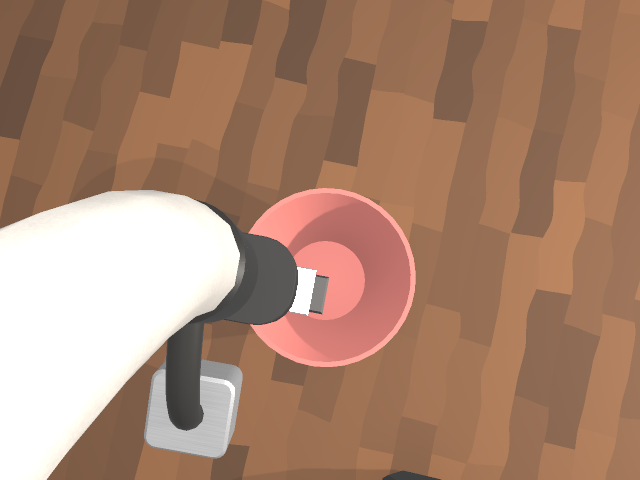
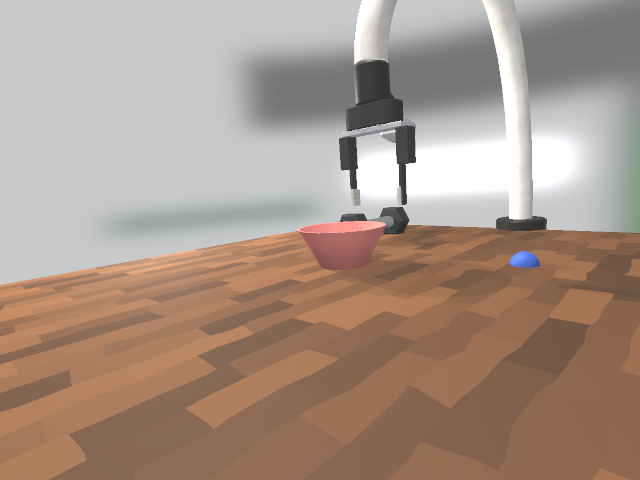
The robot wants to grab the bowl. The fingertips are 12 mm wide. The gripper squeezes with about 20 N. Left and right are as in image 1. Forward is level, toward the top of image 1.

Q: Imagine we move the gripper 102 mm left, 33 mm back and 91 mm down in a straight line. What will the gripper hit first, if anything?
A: The bowl
